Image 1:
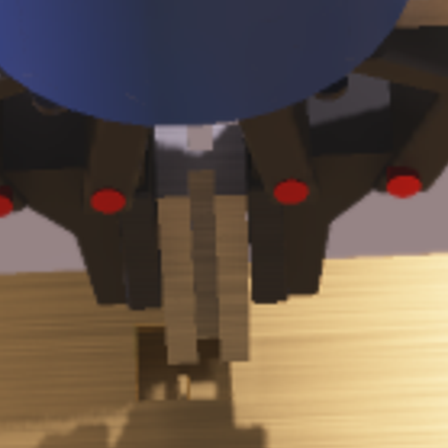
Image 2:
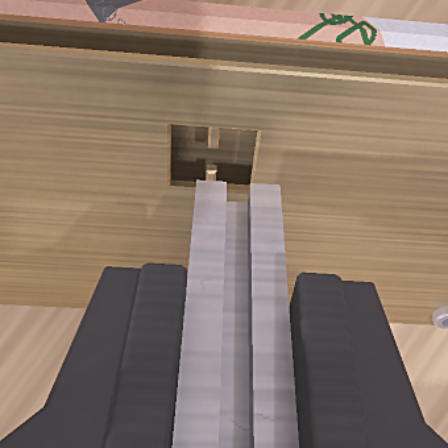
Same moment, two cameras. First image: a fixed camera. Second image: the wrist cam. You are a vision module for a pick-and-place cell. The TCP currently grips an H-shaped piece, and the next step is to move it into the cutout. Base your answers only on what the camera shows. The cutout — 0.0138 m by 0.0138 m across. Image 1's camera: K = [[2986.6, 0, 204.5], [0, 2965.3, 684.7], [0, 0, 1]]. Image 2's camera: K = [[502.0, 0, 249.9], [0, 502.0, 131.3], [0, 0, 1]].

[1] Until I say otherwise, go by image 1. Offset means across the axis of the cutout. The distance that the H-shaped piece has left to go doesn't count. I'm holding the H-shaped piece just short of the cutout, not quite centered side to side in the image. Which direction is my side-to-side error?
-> Rightward.
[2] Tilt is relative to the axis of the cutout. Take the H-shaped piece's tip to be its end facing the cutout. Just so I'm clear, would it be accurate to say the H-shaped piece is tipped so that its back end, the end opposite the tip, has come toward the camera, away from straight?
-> Yes
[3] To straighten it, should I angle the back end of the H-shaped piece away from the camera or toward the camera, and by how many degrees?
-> Away from the camera, 2 degrees
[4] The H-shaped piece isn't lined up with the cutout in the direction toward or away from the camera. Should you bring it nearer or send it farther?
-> Farther
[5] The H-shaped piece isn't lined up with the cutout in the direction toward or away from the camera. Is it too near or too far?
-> Too near
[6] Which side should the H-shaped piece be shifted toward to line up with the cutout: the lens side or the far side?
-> the far side
